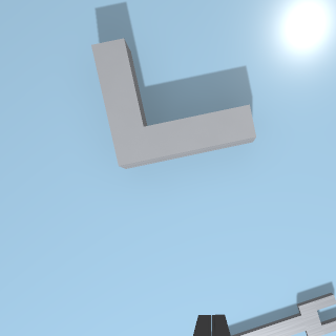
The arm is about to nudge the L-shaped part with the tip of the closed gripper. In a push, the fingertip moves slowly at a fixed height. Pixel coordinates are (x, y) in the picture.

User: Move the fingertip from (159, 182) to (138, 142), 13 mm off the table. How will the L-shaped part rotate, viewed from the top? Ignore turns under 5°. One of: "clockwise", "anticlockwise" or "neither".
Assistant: clockwise
